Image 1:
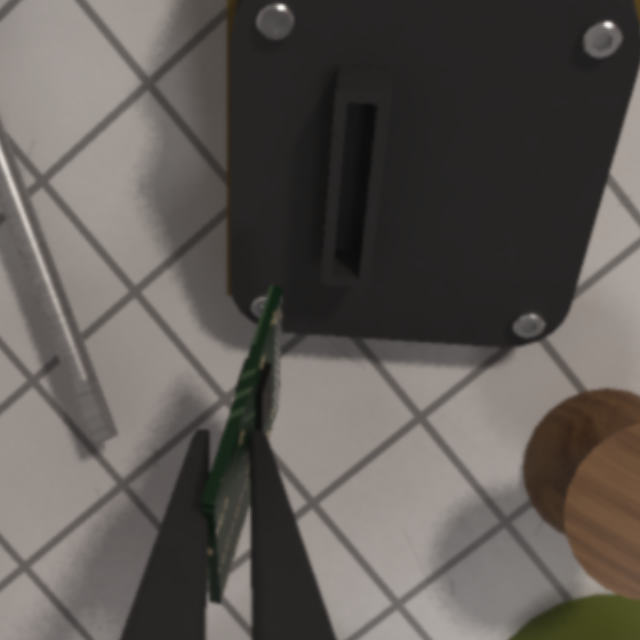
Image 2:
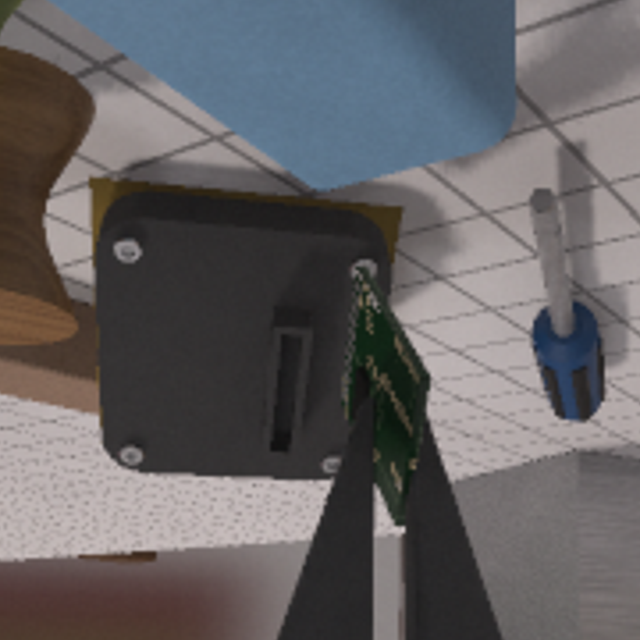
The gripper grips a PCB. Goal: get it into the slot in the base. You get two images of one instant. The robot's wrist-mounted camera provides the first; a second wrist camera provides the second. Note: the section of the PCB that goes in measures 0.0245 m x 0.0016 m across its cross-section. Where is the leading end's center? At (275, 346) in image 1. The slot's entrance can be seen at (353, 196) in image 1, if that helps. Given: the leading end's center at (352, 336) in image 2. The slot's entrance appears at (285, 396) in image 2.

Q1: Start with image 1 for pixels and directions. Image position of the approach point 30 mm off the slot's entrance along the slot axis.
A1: (345, 354)

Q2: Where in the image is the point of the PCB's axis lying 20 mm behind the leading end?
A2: (240, 462)

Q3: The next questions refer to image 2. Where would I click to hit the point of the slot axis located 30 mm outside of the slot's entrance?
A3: (290, 515)

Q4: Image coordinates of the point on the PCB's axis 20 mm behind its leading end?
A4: (384, 400)

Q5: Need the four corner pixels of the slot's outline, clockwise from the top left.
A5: (281, 334), (303, 336), (289, 452), (270, 451)

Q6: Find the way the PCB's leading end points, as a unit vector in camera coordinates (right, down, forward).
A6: [-0.28, -0.57, 0.77]

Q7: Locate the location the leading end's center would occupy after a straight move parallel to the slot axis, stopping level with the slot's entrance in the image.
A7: (349, 308)

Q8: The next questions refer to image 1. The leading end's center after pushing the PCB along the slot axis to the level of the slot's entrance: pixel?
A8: (279, 308)

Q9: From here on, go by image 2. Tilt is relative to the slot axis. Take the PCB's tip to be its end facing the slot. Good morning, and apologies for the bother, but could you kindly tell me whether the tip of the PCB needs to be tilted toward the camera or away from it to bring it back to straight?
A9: Toward

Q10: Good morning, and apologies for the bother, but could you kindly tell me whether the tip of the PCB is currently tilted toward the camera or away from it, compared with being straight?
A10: Away

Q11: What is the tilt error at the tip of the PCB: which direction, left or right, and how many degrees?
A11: Left, 10°

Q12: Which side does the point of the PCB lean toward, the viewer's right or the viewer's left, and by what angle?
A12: The viewer's left, 10°

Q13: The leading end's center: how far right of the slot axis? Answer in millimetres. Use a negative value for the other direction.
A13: 12.0

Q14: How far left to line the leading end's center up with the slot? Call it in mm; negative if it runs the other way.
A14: 12.0

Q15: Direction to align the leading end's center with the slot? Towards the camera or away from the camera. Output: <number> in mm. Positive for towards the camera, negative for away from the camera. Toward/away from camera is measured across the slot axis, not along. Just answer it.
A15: -17.9

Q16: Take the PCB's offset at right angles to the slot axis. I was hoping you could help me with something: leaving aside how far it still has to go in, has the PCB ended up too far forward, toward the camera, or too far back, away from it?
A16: forward

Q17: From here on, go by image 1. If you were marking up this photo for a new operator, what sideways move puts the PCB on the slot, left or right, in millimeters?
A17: Right, 8.7 mm

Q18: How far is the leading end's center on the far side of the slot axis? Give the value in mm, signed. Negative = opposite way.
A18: 19.7
